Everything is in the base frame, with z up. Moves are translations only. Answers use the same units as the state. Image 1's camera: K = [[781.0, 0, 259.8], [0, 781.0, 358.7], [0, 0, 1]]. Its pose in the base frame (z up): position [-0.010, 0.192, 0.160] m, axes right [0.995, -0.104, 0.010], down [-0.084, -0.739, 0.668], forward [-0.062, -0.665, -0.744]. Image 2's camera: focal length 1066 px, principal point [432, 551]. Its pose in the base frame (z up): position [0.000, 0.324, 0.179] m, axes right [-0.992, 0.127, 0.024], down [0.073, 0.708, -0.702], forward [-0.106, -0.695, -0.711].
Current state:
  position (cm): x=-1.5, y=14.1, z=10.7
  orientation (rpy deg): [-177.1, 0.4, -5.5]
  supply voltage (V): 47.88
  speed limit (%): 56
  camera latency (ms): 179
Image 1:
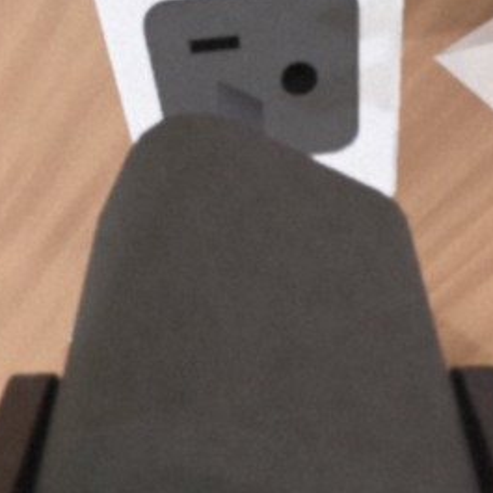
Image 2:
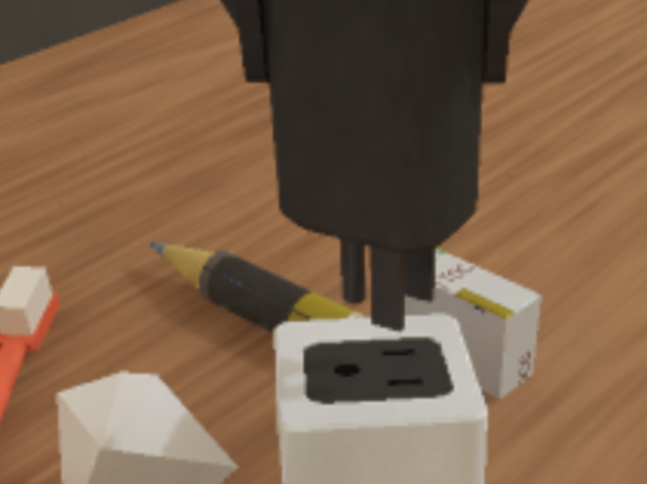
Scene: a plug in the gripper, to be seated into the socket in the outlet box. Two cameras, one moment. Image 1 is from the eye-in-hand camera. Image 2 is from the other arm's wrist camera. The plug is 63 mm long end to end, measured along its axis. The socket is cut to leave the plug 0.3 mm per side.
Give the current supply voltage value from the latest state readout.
47.88 V

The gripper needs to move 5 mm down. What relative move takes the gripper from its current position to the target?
x=0.0, y=0.0, z=-0.5
